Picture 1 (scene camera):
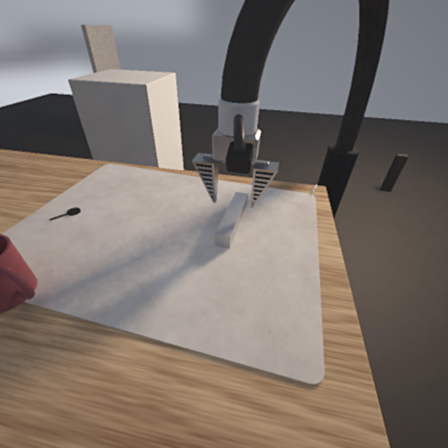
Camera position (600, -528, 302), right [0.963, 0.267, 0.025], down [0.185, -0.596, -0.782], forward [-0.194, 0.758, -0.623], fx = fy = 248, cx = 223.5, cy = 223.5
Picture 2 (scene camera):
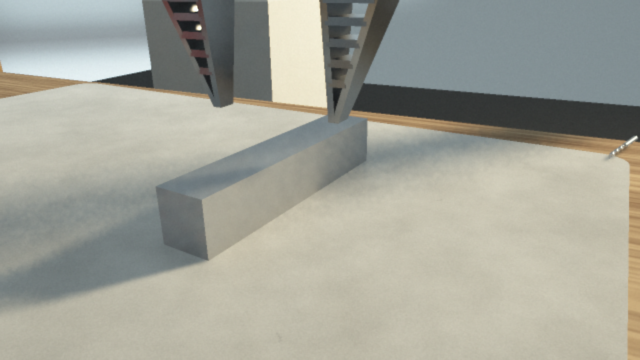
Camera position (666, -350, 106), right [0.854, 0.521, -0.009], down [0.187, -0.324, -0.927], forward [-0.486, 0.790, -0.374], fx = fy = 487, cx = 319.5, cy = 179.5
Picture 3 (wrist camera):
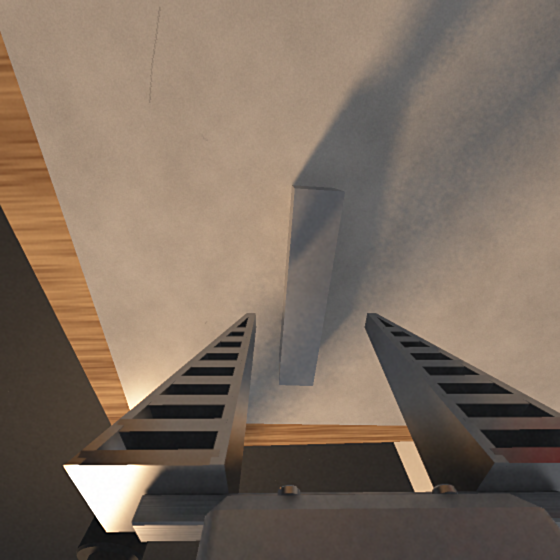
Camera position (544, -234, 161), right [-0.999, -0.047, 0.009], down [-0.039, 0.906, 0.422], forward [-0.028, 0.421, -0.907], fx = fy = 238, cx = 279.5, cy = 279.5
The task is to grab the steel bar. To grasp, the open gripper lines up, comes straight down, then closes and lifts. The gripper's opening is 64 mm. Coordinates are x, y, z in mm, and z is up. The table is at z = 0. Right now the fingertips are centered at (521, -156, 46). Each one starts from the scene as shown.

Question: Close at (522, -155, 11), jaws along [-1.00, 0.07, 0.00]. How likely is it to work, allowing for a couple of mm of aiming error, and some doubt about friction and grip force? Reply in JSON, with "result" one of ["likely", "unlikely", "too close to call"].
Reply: {"result": "likely"}

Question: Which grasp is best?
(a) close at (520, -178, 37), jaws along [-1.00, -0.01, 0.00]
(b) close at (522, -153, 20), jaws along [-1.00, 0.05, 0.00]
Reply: (b)

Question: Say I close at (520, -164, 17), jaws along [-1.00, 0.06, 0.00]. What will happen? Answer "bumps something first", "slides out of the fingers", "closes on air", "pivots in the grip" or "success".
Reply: success
